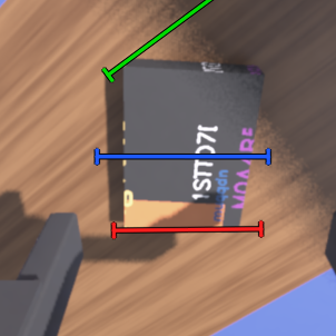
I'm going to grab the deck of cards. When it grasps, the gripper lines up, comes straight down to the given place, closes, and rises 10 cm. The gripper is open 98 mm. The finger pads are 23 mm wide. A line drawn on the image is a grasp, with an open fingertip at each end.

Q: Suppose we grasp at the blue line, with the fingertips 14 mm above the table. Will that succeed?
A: Yes.
